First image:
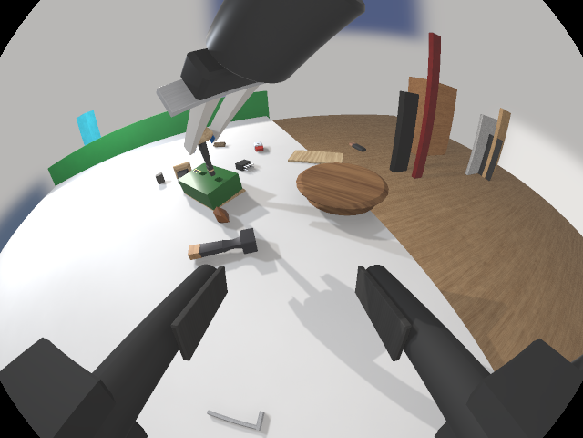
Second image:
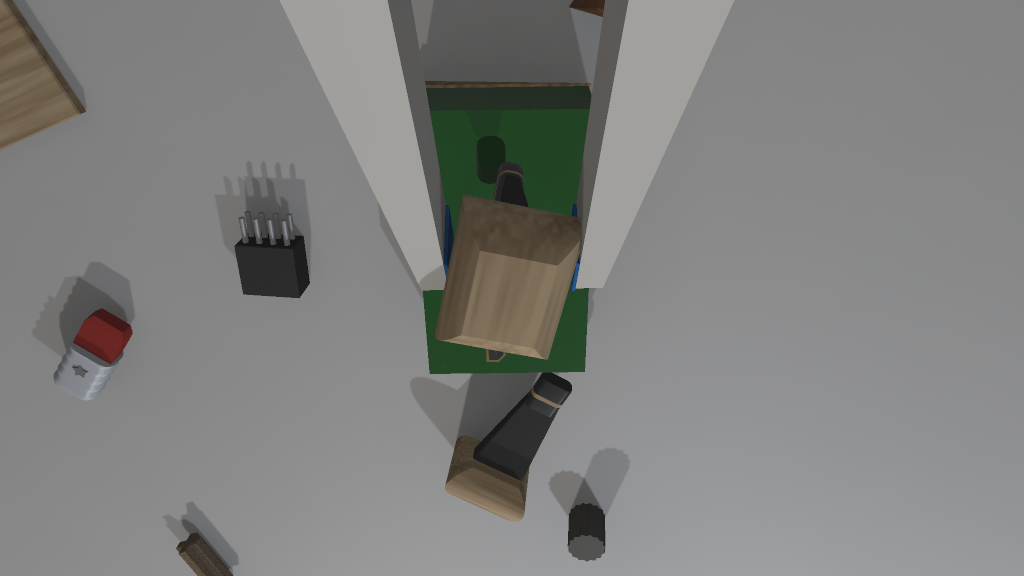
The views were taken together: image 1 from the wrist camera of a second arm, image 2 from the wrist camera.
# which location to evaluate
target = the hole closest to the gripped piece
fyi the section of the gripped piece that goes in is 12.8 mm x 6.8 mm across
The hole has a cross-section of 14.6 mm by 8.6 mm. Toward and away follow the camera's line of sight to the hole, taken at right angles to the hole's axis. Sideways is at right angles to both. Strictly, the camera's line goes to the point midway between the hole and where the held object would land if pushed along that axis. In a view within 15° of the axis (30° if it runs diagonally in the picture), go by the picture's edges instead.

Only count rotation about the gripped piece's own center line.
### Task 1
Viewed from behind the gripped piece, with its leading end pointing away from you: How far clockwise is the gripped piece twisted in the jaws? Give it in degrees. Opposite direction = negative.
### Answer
13
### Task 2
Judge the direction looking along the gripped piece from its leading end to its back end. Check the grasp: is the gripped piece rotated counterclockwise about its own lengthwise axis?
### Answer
yes
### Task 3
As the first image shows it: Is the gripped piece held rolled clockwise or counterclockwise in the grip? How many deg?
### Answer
clockwise, 13°
